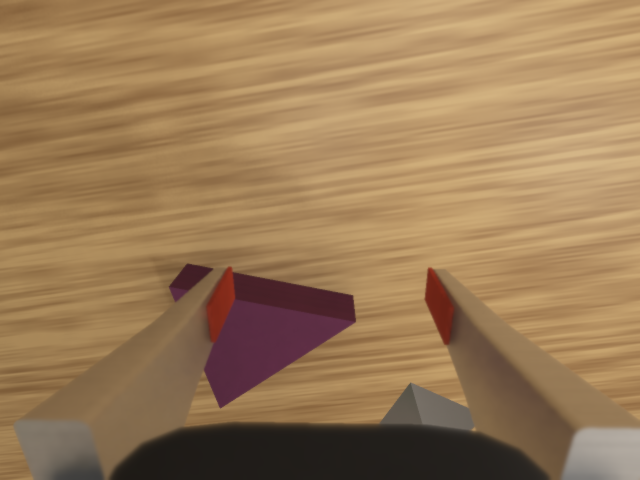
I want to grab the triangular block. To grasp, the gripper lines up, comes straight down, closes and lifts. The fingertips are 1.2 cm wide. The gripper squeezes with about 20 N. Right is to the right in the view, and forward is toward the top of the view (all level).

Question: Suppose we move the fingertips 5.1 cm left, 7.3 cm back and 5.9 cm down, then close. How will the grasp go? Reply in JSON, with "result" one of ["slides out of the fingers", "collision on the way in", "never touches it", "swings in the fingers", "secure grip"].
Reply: {"result": "collision on the way in"}
